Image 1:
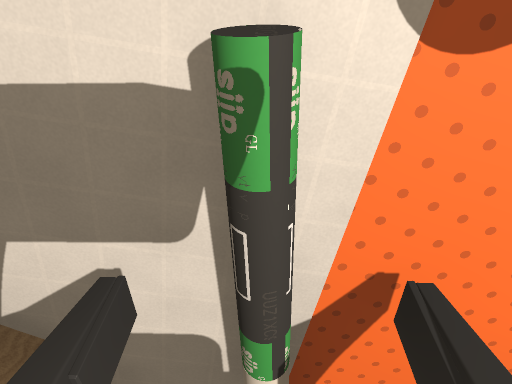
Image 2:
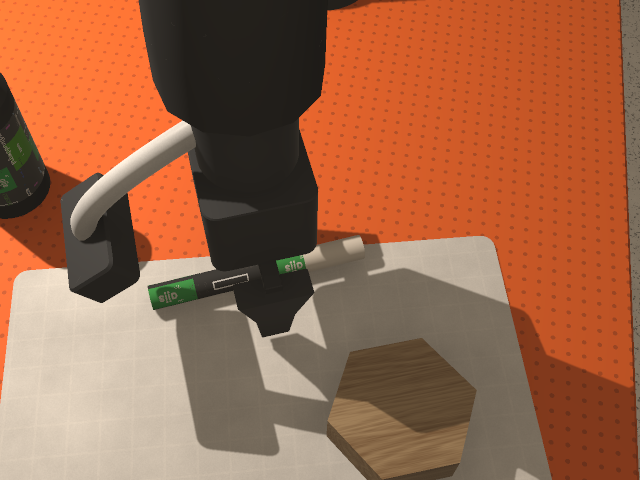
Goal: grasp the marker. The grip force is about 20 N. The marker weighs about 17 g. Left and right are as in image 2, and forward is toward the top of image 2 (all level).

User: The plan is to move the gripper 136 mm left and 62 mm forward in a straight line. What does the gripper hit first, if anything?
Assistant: The marker
